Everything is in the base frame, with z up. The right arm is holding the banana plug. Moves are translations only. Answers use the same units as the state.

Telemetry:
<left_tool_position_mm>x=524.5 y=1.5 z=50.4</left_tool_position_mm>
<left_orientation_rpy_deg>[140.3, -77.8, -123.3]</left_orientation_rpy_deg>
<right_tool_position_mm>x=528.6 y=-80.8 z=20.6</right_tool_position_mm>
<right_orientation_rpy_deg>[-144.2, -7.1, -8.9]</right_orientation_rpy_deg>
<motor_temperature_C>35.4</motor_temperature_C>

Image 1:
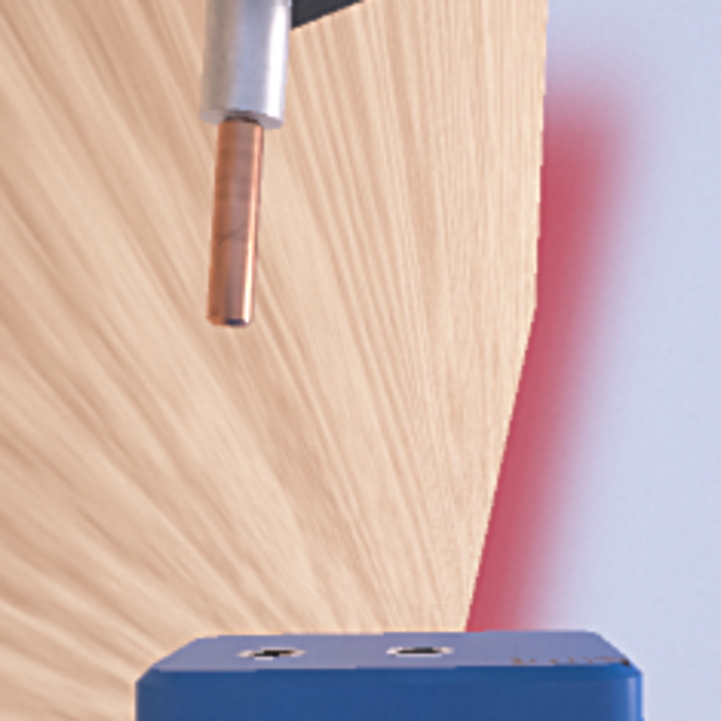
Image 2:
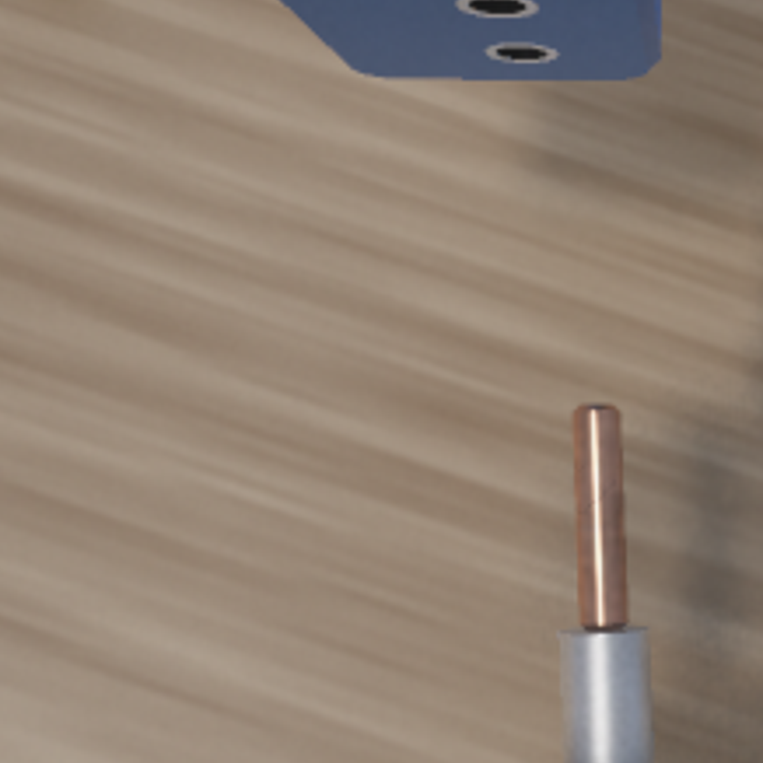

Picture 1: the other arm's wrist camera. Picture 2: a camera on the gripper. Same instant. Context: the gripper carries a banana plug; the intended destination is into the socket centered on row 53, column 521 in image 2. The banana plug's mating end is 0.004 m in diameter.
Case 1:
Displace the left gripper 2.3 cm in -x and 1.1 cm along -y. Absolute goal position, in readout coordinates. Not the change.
x=501.5 y=-9.5 z=50.4
